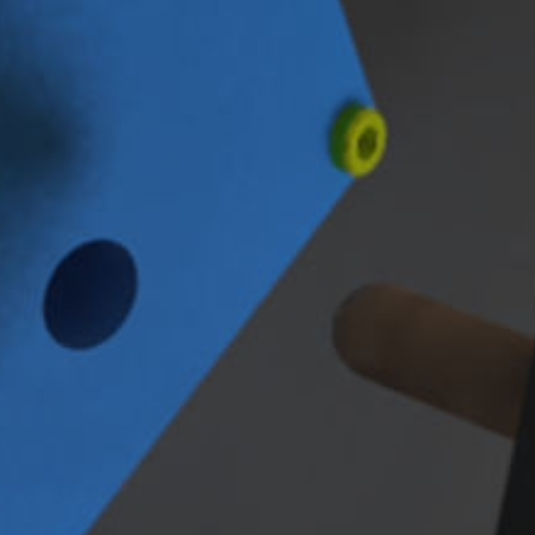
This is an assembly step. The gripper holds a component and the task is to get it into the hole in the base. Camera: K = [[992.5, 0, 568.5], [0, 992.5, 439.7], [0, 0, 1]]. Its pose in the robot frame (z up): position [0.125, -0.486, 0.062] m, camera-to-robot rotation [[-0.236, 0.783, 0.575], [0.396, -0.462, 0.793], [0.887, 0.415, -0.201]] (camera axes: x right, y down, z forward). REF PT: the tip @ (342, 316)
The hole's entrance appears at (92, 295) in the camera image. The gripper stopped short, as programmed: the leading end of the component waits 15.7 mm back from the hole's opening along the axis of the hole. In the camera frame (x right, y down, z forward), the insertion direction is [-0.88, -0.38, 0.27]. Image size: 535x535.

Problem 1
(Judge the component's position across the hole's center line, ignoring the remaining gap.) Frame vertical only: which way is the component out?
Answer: Toward the top
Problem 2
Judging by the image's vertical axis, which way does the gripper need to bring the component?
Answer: Down
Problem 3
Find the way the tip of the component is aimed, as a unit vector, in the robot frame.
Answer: [0.09, 0.04, -1.00]
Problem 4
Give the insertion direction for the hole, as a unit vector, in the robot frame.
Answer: [0.06, 0.04, -1.00]
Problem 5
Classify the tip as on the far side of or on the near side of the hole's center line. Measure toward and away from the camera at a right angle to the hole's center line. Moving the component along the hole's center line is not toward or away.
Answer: far side
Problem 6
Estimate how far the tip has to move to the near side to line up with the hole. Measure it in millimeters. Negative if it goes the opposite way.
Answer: 1.9
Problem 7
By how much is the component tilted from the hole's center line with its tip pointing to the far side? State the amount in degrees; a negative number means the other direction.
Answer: 1
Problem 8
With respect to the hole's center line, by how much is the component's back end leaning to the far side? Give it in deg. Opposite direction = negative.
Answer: -1
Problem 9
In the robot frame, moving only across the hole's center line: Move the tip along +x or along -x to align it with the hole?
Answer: +x
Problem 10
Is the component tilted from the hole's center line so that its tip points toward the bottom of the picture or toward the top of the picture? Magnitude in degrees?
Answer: down, 1°
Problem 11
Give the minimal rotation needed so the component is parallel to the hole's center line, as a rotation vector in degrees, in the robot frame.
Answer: [0, 2, 0]
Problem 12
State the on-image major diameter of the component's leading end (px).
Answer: 44 px
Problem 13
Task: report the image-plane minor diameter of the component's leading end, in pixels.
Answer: 24 px
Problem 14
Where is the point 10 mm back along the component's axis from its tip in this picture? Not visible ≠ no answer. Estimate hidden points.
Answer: (482, 372)
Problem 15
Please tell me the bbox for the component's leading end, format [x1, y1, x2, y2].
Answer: [328, 295, 355, 337]
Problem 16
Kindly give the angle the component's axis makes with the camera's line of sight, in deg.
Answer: 59°
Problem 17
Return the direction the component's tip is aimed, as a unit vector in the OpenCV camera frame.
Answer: [-0.89, -0.36, 0.28]
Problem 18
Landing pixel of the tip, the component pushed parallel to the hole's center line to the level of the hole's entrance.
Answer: (145, 232)
